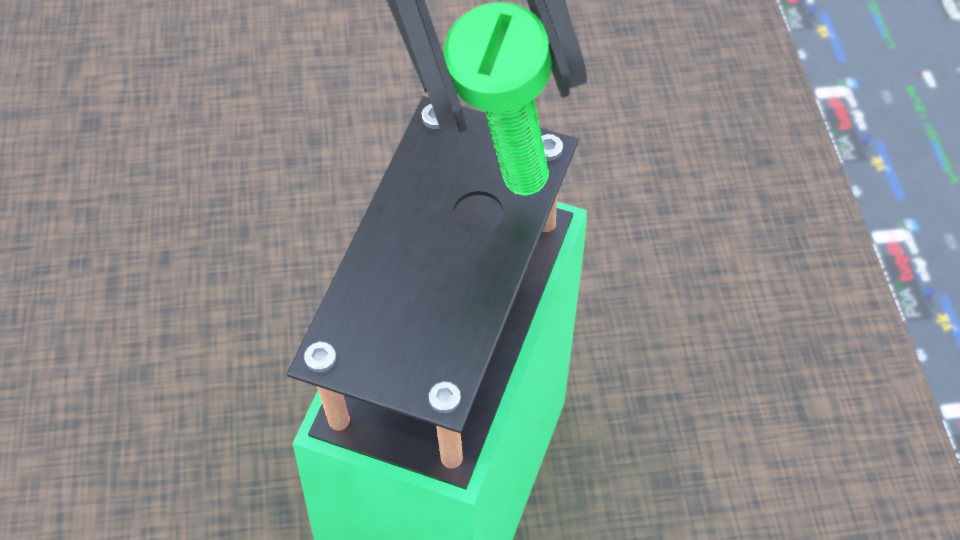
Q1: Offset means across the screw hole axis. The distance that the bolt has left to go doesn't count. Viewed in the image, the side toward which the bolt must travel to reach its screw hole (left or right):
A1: Left
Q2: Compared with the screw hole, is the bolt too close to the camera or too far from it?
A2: Too far
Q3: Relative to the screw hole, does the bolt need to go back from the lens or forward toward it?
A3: Forward toward the lens, 2.5 mm.
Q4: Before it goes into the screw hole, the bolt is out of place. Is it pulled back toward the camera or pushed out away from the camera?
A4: Pushed out
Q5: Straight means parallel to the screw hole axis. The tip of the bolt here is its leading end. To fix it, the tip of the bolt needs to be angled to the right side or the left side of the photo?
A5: It needs to be angled to the left side.
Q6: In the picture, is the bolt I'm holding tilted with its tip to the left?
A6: No
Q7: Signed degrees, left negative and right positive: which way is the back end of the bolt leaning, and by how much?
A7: -7°
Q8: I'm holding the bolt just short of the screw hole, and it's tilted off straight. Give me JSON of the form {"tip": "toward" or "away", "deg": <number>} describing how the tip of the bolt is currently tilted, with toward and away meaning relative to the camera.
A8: {"tip": "away", "deg": 8}
